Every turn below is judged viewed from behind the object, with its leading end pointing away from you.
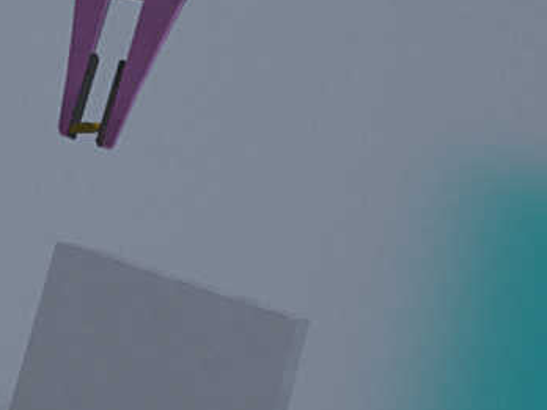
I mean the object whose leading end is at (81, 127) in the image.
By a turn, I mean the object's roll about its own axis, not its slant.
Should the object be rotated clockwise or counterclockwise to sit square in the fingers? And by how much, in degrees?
26.6° counterclockwise
